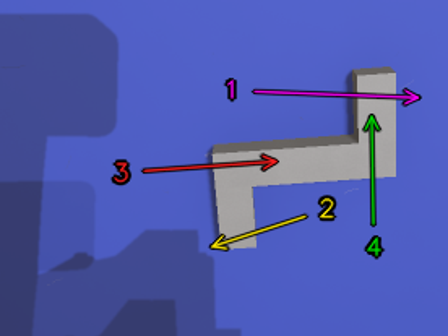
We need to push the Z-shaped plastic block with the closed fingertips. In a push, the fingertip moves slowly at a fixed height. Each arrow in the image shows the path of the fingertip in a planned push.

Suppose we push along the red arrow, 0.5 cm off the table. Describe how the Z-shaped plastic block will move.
It slides along with almost no turn.
